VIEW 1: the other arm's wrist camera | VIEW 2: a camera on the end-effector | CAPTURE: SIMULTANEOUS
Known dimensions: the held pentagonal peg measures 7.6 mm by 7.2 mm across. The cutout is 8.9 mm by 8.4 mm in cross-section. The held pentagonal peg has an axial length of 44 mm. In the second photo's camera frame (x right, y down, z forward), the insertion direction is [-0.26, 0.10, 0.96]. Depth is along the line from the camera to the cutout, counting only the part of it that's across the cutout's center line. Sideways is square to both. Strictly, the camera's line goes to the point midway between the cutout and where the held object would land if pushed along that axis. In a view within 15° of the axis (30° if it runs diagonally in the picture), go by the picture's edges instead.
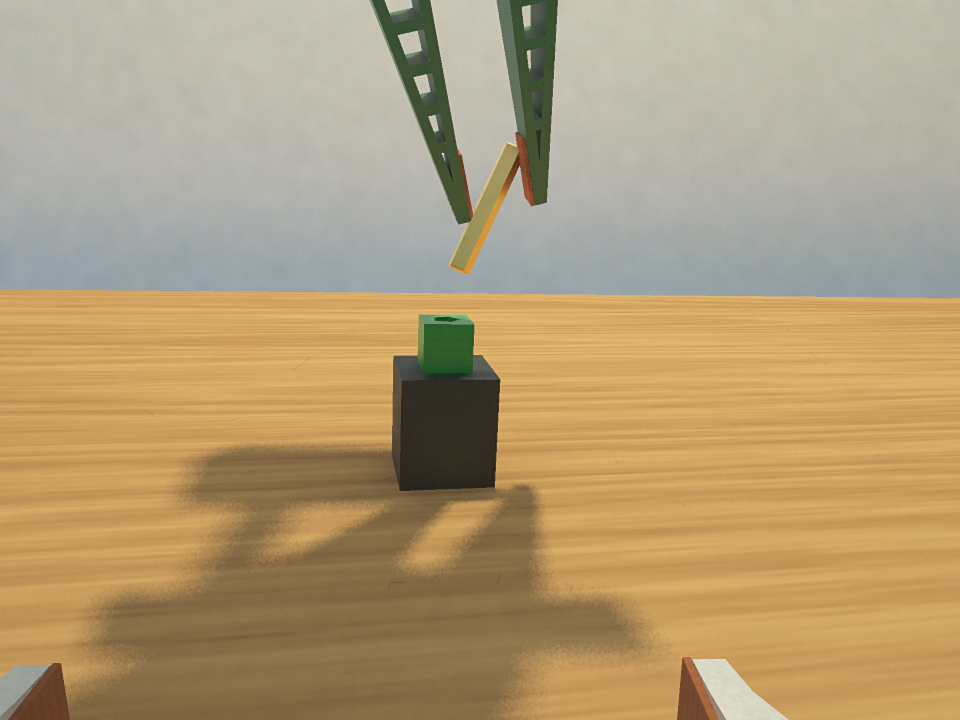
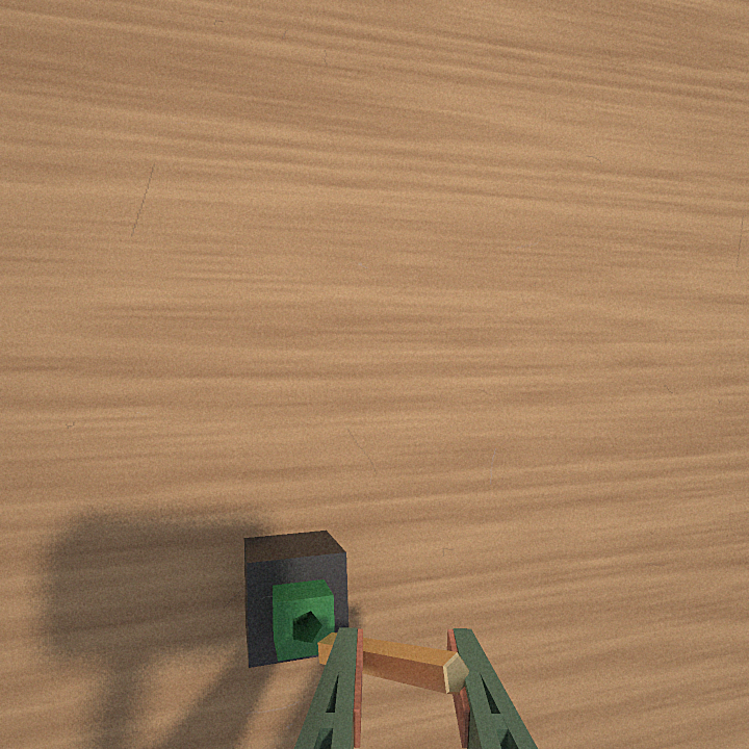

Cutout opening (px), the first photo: (445, 319)
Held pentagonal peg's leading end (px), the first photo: (457, 270)
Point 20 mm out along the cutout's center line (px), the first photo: (447, 258)
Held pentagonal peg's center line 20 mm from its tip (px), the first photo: (483, 214)
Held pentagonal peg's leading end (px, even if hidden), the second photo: (328, 649)
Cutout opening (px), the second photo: (306, 627)
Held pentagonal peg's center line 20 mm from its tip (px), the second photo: (378, 659)
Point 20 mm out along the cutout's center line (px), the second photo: (317, 657)
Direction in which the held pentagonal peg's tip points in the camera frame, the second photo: [-0.64, 0.27, 0.72]
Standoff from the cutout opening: 16 mm
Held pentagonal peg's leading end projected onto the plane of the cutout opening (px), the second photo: (318, 625)
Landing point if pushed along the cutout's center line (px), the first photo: (456, 319)

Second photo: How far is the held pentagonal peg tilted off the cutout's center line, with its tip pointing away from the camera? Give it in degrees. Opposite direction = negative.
1

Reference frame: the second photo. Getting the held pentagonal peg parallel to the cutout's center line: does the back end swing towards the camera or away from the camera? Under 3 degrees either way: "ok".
ok

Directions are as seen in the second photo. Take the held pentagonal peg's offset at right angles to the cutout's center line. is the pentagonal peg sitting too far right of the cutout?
yes

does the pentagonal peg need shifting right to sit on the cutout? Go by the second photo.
no

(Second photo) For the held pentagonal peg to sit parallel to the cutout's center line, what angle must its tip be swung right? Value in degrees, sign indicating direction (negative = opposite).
27

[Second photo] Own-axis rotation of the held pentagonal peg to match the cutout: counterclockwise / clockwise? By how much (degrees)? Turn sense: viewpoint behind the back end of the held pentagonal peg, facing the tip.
2 degrees counterclockwise

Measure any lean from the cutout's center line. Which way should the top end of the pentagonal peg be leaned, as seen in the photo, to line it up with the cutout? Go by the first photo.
Left

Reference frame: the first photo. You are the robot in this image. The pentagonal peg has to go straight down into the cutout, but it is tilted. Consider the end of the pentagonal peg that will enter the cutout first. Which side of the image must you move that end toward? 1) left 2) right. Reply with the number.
2

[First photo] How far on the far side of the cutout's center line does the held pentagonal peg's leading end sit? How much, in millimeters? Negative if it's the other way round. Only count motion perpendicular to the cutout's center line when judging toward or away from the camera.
1
